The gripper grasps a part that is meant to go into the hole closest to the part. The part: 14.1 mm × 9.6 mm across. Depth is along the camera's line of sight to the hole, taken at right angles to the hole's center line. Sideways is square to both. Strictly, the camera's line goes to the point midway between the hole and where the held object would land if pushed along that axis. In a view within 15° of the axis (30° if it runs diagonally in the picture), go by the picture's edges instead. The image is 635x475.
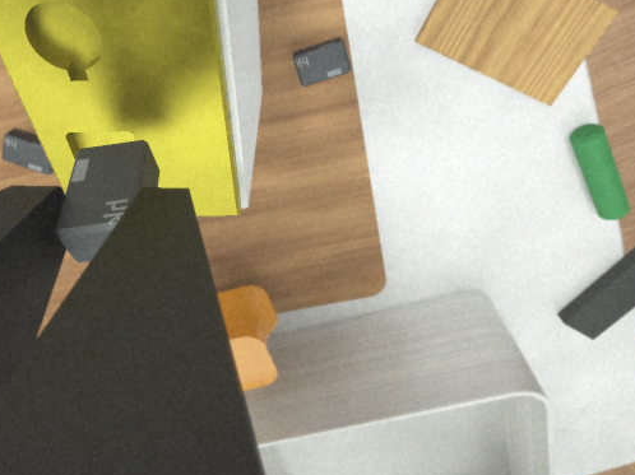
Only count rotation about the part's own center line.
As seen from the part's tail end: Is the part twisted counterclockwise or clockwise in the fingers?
counterclockwise
